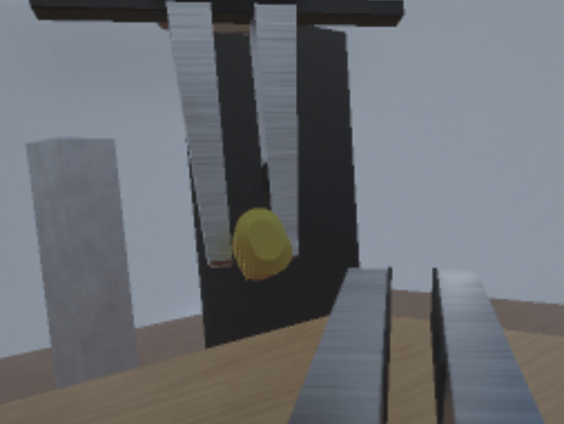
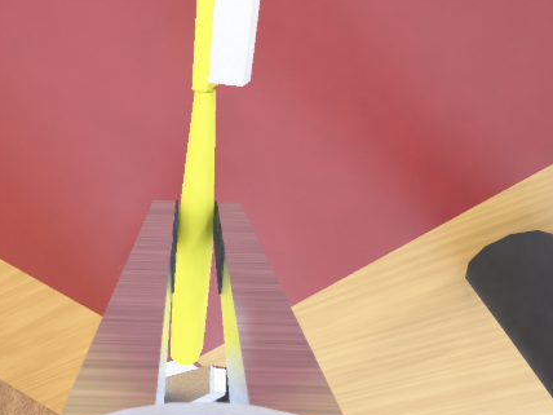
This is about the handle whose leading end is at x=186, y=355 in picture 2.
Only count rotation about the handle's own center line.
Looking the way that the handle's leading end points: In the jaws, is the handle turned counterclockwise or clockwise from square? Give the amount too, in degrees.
19 degrees clockwise
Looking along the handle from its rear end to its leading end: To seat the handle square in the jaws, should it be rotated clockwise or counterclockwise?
counterclockwise
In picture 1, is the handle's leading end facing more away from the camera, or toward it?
toward
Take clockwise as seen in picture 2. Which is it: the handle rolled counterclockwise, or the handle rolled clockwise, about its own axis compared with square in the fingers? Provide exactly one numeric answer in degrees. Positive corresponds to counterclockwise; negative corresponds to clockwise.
-19
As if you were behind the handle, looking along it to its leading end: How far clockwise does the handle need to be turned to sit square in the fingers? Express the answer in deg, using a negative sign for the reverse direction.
-19
